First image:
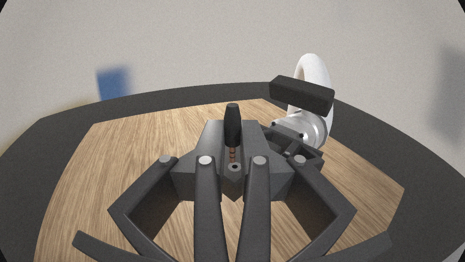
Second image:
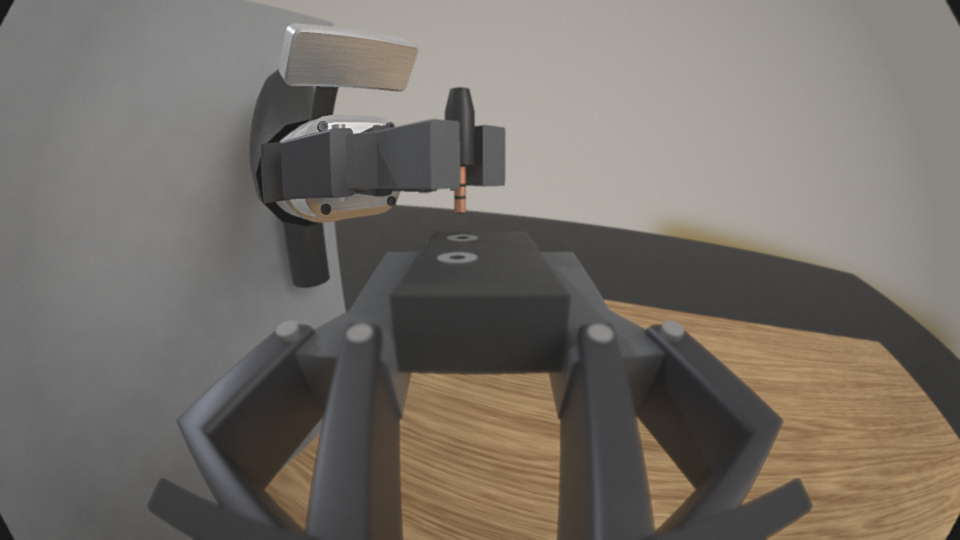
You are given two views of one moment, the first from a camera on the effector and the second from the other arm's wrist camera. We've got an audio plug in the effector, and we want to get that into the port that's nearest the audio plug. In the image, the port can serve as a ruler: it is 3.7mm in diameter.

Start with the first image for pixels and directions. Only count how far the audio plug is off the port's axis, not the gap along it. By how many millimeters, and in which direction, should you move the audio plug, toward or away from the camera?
3 mm away from the camera

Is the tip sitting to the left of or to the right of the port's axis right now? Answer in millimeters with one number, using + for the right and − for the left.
-2

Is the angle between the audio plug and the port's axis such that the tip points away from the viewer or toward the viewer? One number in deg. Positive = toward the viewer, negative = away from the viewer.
0.0

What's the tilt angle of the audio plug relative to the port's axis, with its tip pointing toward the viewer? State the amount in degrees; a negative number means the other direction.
0.0

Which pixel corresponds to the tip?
[232, 161]

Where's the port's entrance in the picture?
[234, 166]

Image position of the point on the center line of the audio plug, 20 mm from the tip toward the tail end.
[232, 133]

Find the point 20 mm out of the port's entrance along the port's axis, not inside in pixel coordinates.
[235, 141]

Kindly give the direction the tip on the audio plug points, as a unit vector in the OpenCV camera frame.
[0.00, 0.85, 0.52]

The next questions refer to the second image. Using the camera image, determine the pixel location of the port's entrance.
[462, 237]

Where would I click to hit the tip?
[460, 213]

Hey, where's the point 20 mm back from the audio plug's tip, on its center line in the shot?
[459, 144]

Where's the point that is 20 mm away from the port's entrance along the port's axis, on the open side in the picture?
[461, 167]

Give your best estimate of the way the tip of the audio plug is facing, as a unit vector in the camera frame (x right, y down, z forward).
[0.00, 0.96, 0.29]

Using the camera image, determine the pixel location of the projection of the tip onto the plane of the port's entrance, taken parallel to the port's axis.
[460, 235]

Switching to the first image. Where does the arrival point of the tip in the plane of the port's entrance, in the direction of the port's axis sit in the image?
[232, 169]
